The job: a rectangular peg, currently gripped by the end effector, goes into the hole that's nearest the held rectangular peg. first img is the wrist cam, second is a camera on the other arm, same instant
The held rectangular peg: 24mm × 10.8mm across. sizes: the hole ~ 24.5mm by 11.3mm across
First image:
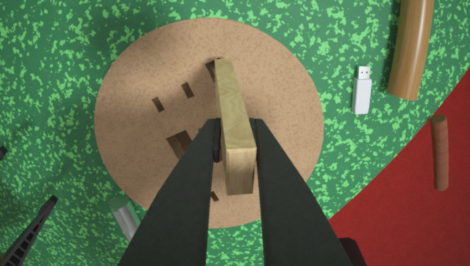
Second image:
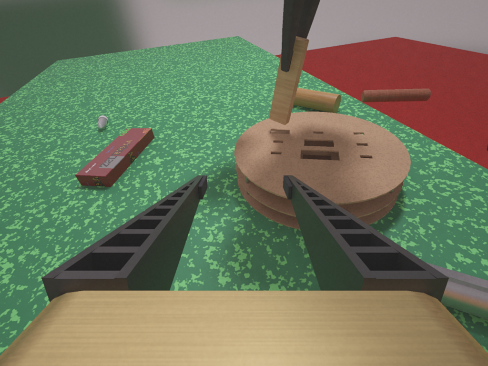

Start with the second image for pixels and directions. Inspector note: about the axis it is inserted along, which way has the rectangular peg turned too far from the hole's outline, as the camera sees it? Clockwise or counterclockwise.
clockwise
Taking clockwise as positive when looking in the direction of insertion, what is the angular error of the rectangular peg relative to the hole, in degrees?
24°
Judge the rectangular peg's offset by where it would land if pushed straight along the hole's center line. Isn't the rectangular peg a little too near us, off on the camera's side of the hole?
No
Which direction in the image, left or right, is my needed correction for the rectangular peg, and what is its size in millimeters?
Right, 1.7 mm
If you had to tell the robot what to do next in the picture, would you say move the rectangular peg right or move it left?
I'd say move it right.
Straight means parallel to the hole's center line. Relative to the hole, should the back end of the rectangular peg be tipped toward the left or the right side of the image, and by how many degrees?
Toward the left side, 11 degrees
